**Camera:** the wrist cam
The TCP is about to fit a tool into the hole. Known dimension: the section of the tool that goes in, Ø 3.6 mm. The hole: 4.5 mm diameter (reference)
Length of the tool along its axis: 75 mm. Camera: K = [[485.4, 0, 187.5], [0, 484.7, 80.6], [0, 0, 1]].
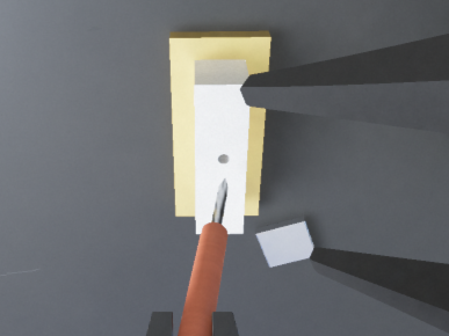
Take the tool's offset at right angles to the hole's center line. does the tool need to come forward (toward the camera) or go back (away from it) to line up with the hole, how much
forward, 5 mm
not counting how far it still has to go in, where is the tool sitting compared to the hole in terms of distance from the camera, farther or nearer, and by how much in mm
farther, 5 mm
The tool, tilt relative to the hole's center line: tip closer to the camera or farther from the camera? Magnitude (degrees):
Farther, 3°
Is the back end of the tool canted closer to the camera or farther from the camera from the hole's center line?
Closer
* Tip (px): [225, 178]
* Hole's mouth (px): [223, 159]
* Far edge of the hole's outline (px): [224, 164]
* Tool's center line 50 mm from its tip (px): [202, 294]
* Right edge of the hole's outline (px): [229, 158]
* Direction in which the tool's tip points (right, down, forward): [0.19, -0.44, 0.88]
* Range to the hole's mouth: 17.7 cm
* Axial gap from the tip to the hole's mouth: 5 mm
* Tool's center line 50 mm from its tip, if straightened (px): [237, 301]
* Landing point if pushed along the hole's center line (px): [224, 169]
